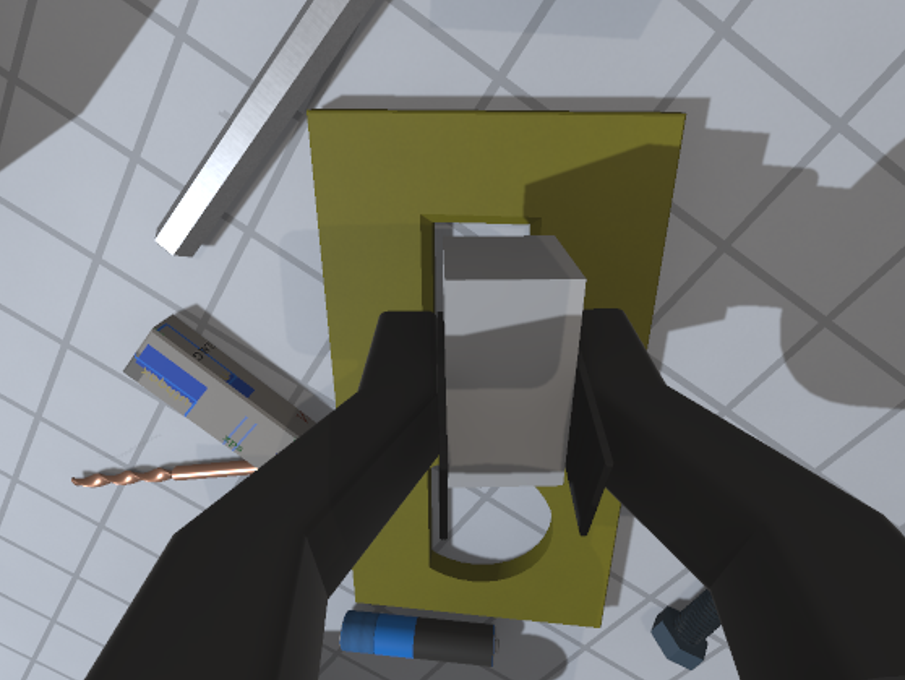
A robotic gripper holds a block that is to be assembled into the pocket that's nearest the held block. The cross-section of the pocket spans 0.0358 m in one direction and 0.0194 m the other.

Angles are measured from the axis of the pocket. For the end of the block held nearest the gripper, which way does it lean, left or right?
right

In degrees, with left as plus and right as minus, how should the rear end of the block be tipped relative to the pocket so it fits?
+9°

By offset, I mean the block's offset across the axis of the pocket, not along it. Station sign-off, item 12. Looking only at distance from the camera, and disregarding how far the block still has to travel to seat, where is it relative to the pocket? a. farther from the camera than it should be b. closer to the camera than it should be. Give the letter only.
b

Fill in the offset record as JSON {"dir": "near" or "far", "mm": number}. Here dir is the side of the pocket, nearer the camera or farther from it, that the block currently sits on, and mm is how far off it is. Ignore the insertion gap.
{"dir": "near", "mm": 2.8}

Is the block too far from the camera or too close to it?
Too close to the camera, by 2.8 mm.

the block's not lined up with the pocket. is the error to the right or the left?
to the right
